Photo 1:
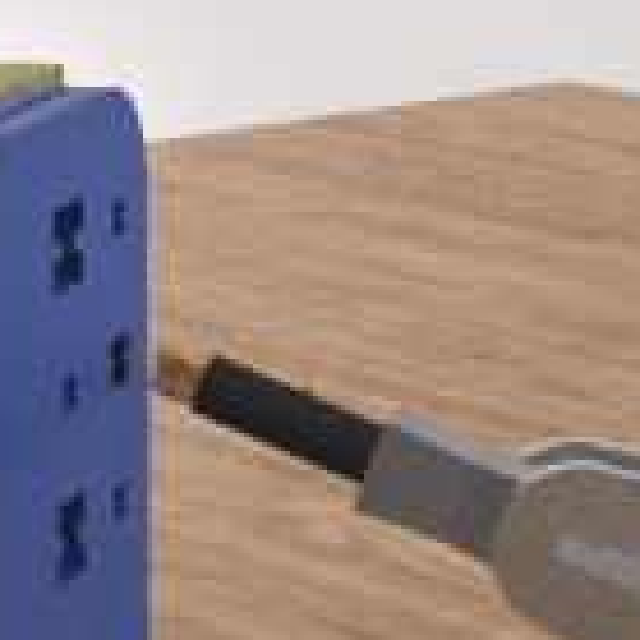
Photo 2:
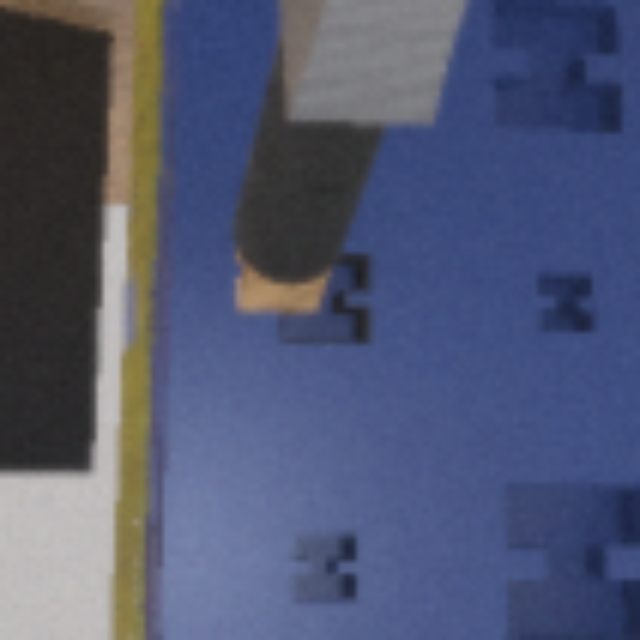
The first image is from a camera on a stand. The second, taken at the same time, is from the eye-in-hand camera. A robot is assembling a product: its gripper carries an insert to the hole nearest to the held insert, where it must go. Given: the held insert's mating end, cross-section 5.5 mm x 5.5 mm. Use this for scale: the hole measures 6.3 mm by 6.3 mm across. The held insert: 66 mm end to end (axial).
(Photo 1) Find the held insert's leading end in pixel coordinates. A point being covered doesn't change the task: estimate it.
[158, 363]
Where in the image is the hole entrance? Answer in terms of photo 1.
[119, 361]
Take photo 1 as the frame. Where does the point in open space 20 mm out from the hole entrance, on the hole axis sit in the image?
[268, 371]
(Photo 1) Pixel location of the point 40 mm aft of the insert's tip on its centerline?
[441, 485]
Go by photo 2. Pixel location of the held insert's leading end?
[275, 275]
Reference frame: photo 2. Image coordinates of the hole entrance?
[325, 298]
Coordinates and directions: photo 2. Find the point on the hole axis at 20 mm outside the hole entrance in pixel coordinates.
[389, 261]
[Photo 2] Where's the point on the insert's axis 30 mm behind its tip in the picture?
[348, 35]
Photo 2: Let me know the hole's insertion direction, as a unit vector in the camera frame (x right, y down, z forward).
[-0.23, 0.30, 0.92]
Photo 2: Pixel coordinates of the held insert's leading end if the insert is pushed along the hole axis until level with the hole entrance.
[266, 282]
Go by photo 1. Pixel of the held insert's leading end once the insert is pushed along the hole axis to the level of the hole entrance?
[130, 361]
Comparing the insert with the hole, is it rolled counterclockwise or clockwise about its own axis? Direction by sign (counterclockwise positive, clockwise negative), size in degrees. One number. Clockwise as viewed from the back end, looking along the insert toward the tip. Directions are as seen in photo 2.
1
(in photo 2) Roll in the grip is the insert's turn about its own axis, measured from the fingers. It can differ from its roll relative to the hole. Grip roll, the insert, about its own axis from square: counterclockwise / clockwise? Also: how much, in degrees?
Counterclockwise, 7 degrees
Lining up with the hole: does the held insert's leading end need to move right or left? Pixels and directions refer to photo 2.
Right
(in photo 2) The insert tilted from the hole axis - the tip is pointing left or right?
Right
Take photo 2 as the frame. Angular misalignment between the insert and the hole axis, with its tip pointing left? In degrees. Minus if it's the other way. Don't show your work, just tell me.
-2
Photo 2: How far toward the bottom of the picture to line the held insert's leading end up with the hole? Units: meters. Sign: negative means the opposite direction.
0.0010
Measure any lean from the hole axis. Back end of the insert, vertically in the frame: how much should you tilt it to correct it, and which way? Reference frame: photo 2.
20°, down
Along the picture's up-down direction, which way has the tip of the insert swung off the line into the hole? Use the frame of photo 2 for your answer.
Downward
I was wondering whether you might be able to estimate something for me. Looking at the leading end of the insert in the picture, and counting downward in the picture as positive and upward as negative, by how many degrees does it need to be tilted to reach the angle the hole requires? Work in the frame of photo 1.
+19°
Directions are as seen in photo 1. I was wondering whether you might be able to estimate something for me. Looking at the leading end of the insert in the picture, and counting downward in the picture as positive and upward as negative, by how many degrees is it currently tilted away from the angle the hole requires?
-19°
